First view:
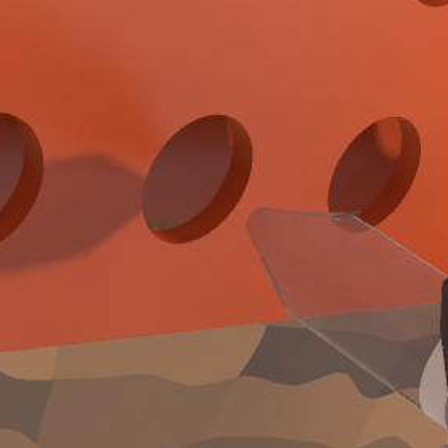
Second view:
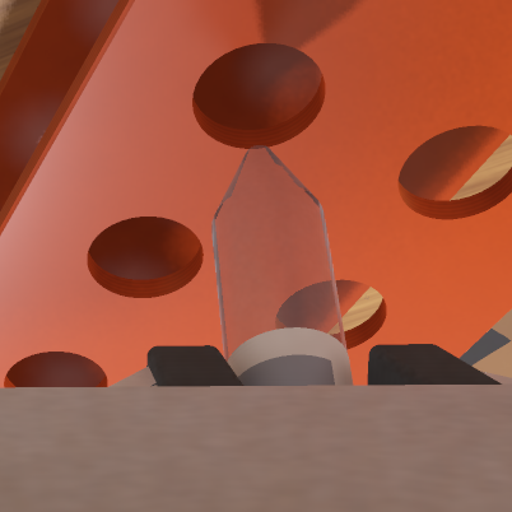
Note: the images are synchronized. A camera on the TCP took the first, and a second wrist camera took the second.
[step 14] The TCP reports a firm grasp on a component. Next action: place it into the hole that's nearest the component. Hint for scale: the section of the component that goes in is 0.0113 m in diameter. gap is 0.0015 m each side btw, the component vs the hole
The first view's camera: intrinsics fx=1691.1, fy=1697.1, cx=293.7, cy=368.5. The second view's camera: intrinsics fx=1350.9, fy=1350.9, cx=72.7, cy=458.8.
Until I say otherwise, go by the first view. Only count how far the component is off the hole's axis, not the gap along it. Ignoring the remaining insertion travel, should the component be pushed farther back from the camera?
No.
